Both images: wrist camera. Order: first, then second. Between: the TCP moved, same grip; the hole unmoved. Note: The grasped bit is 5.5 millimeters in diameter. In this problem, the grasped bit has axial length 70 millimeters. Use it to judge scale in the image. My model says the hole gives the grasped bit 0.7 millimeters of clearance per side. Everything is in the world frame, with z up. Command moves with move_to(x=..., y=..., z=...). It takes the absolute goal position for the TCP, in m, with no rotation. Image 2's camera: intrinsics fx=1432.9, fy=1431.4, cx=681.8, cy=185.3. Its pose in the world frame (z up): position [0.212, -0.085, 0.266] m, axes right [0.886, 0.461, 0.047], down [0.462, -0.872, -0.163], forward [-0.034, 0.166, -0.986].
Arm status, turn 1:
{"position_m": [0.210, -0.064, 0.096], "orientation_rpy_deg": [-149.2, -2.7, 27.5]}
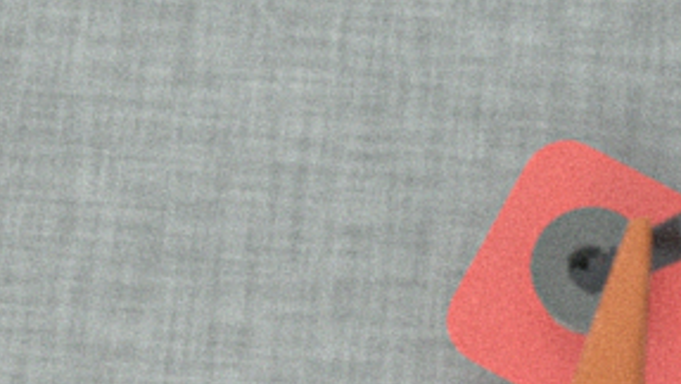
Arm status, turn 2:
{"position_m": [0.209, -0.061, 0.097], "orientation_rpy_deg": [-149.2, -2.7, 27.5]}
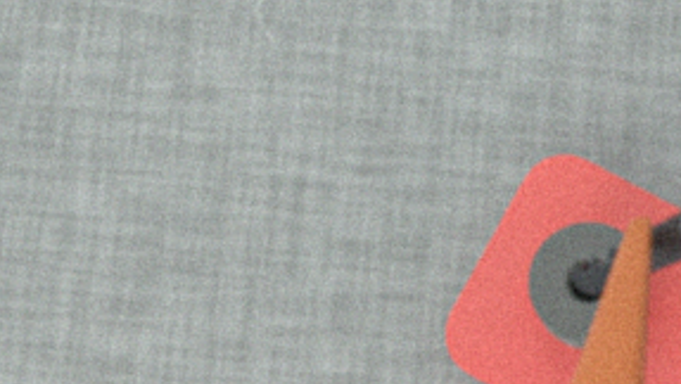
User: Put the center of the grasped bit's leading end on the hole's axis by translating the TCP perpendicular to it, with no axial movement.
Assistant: move_to(x=0.209, y=-0.060, z=0.097)

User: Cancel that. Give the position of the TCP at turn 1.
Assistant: [0.210, -0.064, 0.096]
